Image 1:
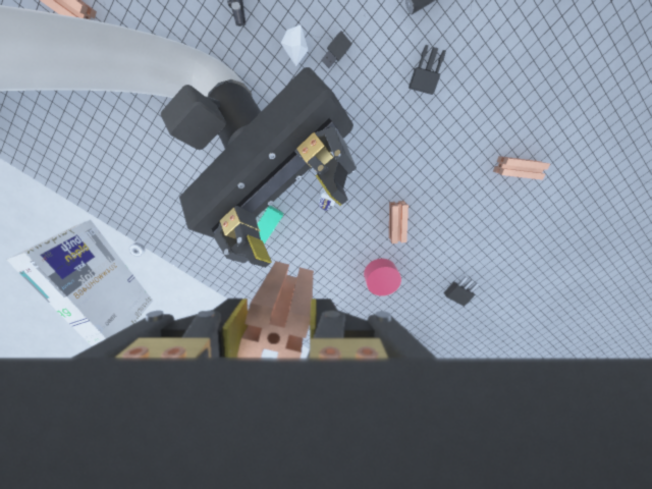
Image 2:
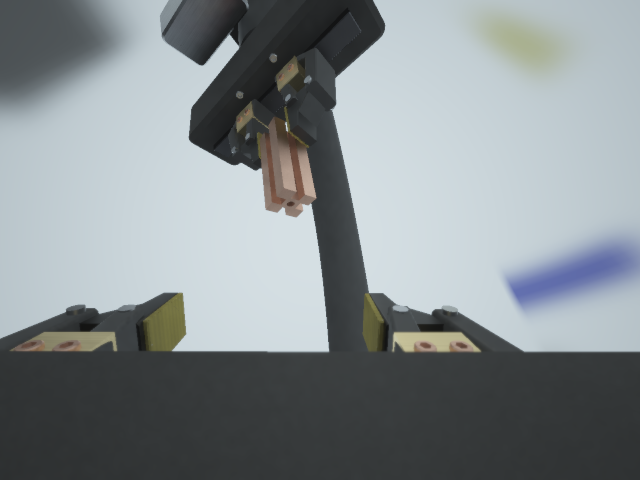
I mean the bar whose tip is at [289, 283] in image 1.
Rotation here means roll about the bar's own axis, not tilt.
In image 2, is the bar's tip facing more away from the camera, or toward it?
toward
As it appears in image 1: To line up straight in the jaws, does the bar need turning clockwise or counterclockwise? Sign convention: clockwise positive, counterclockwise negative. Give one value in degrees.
-14.6
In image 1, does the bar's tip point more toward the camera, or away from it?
away
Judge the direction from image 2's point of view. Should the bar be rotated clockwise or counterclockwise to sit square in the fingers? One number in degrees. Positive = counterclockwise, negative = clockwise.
-14.6
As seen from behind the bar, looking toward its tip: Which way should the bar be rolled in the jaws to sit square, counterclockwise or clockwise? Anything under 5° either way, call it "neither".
counterclockwise
